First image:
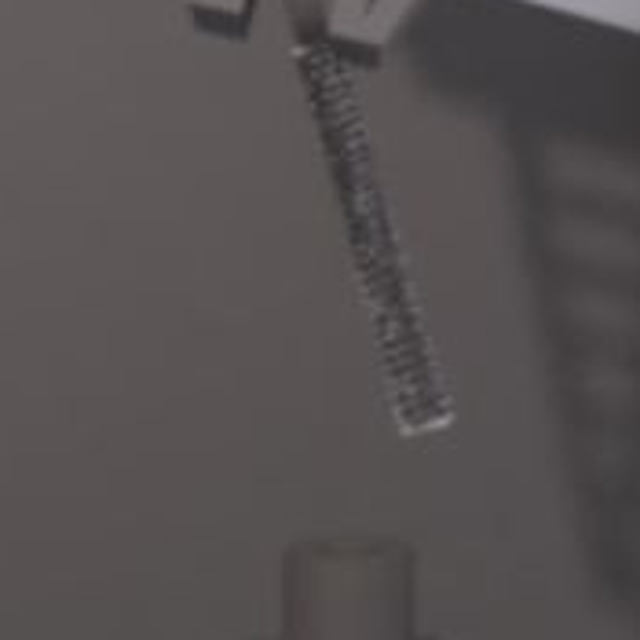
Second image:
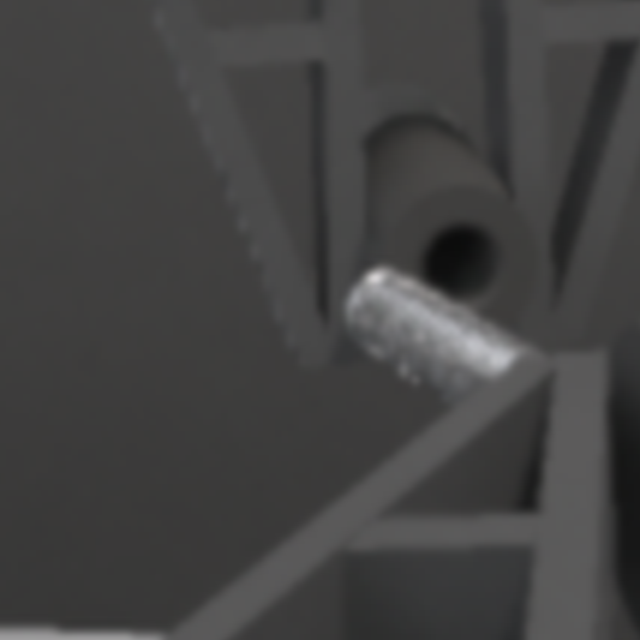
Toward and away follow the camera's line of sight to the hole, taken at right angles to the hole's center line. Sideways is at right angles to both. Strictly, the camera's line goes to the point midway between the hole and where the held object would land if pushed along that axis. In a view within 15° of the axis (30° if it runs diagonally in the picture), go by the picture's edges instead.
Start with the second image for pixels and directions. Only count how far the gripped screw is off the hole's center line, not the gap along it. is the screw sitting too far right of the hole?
no

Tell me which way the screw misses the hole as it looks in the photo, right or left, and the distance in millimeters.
Left, 4.8 millimeters

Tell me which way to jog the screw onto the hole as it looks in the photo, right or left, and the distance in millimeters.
Right, 4.8 millimeters

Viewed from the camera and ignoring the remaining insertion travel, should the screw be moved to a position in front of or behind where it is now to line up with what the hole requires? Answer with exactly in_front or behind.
behind

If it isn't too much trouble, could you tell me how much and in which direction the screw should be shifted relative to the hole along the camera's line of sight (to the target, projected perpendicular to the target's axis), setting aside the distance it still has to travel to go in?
2.6 mm away from the camera

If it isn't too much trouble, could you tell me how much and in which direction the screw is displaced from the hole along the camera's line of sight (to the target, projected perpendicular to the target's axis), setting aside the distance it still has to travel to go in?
2.6 mm toward the camera

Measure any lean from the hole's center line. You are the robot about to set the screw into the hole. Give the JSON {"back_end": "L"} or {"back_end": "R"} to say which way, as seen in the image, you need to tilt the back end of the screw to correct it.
{"back_end": "L"}
